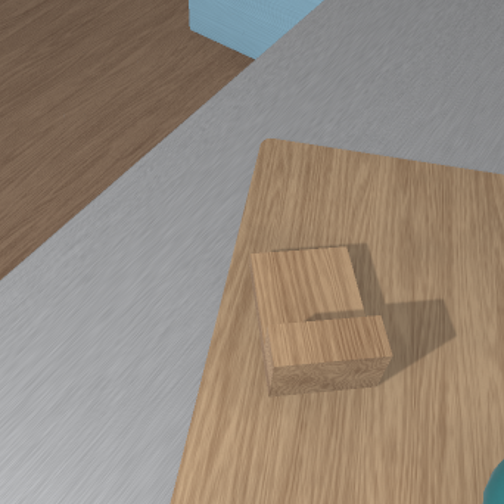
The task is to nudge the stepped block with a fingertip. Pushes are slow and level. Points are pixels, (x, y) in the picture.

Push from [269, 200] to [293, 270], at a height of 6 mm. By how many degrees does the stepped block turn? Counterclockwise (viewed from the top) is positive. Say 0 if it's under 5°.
0
